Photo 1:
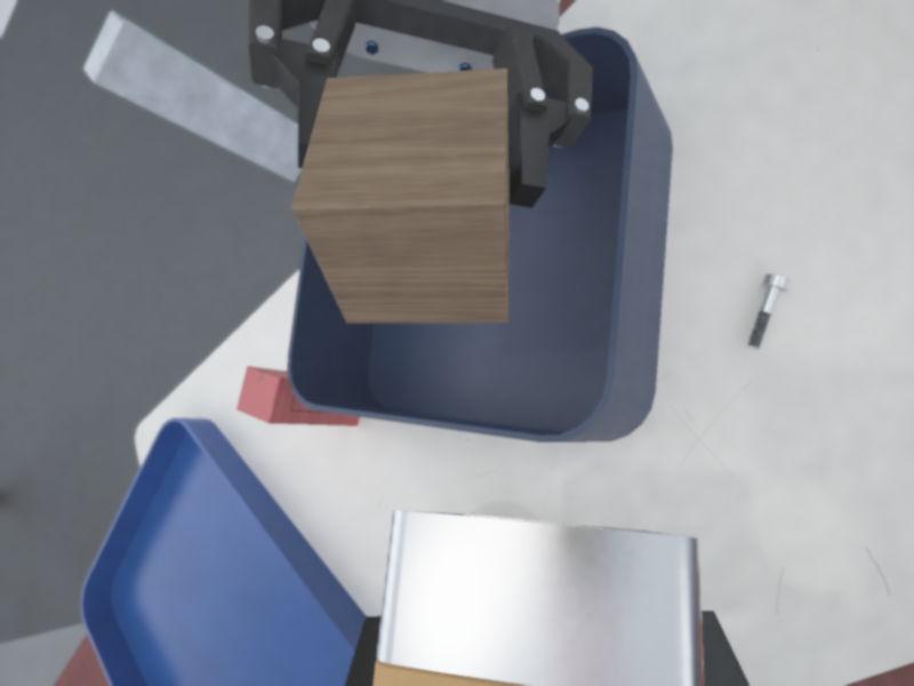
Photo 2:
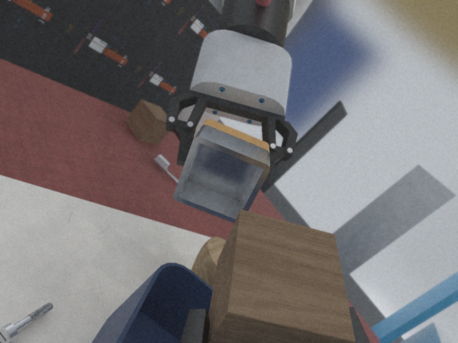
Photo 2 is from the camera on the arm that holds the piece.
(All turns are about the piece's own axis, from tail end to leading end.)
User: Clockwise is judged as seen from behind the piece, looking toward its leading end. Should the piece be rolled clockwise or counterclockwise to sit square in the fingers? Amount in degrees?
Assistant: Counterclockwise, 21°

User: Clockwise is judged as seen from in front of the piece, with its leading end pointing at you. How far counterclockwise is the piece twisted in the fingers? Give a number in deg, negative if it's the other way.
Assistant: 21
